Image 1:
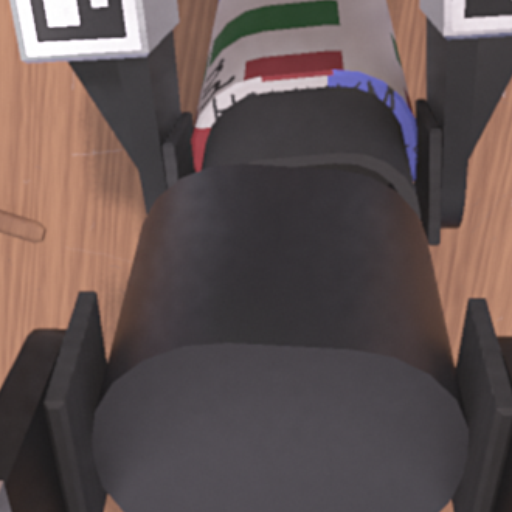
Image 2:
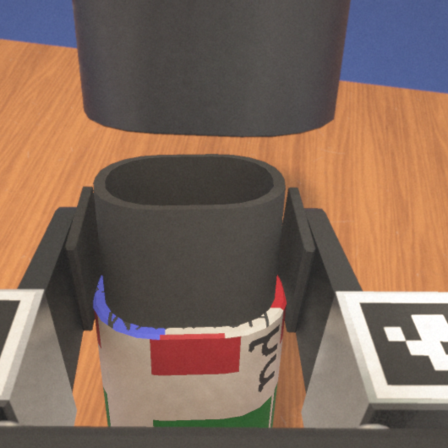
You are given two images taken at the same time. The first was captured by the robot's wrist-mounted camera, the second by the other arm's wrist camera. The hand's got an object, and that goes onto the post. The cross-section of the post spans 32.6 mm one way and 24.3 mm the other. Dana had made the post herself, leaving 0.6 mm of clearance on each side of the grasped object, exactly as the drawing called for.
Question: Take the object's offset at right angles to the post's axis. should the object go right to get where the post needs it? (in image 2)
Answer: no

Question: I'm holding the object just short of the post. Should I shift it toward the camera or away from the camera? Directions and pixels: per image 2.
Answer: I should shift it away from the camera.

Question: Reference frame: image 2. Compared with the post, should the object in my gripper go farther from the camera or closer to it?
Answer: It should go farther from the camera.
